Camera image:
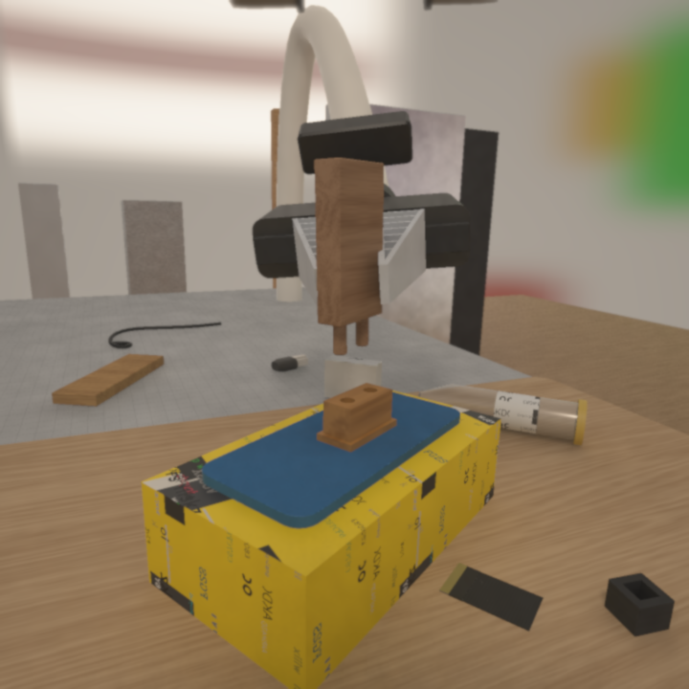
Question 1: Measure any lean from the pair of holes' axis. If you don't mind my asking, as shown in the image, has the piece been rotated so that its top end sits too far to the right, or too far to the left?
Its top end sits 2° too far to the left.
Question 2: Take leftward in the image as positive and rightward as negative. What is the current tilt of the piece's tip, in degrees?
-2°
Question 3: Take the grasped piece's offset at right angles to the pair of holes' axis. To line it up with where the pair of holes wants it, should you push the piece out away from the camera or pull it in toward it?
Pull in
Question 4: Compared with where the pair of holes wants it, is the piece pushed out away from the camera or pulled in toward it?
Pushed out
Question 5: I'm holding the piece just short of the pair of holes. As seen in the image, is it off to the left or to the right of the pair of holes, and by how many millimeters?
To the left, 4.2 mm
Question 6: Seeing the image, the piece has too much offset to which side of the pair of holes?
The left
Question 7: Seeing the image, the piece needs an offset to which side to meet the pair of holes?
The right
